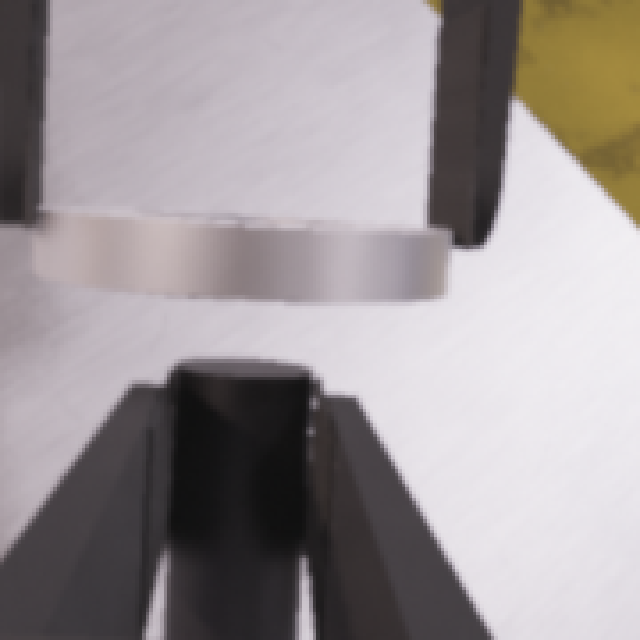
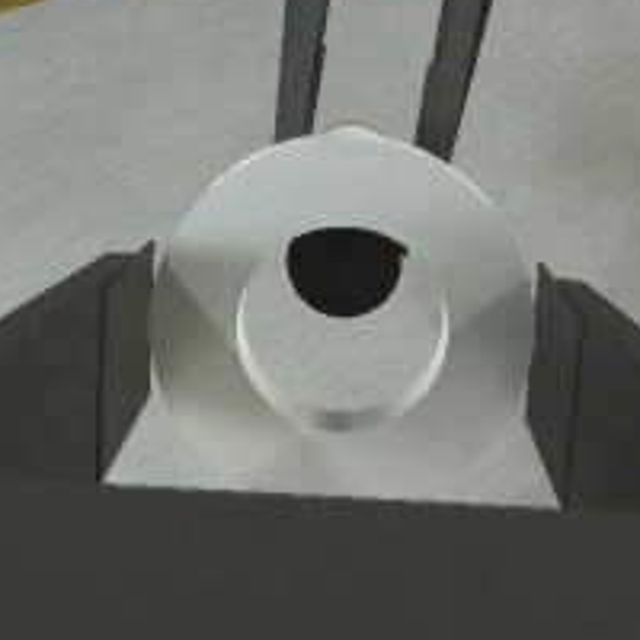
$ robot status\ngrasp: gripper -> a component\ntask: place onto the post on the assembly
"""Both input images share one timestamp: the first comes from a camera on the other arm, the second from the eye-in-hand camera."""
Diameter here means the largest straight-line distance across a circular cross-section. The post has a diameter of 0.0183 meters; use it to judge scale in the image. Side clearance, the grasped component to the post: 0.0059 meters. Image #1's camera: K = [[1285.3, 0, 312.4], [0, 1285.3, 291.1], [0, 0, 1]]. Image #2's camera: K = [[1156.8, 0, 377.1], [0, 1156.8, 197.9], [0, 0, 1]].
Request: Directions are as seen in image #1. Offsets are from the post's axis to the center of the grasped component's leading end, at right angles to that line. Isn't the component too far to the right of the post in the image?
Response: No
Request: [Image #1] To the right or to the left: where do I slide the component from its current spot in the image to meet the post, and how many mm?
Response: To the right, 1.0 mm
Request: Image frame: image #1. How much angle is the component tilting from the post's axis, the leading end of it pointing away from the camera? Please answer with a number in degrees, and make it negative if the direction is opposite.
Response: 0
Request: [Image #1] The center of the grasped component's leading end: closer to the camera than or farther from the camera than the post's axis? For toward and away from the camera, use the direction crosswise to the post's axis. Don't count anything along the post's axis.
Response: Farther
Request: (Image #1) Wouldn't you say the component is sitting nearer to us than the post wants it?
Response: No
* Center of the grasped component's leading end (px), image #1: x=242, y=283
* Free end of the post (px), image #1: x=245, y=366
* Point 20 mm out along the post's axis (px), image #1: x=253, y=212
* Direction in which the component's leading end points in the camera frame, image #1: [-0.06, 1.00, 0.08]
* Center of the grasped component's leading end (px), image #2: x=343, y=314
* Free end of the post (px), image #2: x=344, y=261
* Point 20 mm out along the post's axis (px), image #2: x=342, y=291
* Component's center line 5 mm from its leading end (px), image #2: x=342, y=323
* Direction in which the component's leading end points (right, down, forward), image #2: [-0.01, -0.15, 0.99]
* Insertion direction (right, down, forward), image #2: [-0.01, -0.15, 0.99]
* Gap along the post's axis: 10.4 mm
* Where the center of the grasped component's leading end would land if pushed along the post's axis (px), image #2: x=344, y=298
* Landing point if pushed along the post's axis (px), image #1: x=238, y=360
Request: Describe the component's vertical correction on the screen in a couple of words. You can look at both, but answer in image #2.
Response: Move it up
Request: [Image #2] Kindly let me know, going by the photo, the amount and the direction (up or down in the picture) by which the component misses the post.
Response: Down, 5.9 mm
